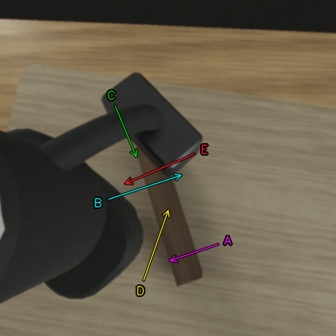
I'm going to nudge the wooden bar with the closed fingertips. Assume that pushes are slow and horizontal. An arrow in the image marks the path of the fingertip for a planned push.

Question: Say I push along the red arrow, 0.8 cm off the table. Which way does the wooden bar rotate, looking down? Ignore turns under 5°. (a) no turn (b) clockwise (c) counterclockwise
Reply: c
